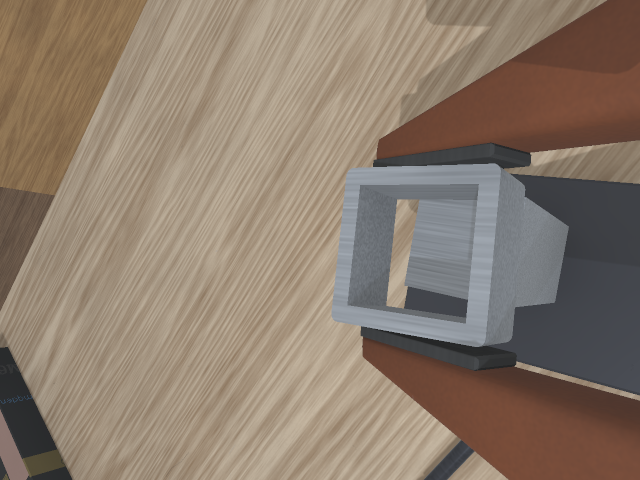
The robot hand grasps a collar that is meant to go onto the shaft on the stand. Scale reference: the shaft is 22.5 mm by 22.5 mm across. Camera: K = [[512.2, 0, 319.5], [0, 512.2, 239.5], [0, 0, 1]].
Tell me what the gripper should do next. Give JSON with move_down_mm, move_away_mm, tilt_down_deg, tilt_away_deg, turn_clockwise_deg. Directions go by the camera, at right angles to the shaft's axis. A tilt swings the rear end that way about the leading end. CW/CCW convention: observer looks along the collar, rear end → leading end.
{"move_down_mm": -3.2, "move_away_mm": -1.7, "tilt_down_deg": 1, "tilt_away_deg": -3, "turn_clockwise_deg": 5}

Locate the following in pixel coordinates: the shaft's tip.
(461, 244)

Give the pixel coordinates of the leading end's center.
(442, 256)

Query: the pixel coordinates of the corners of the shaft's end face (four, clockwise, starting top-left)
(421, 186), (526, 197), (506, 308), (404, 285)

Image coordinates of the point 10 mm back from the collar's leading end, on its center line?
(421, 251)

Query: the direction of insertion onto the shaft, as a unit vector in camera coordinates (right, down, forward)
[0.55, 0.08, 0.83]

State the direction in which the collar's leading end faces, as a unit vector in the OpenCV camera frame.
[0.58, 0.11, 0.80]

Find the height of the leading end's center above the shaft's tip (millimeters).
5.0

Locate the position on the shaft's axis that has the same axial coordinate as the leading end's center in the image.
(453, 242)

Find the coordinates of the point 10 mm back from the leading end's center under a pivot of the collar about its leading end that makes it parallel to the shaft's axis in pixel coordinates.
(423, 253)

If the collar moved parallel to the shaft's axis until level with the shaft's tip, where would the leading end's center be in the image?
(450, 257)
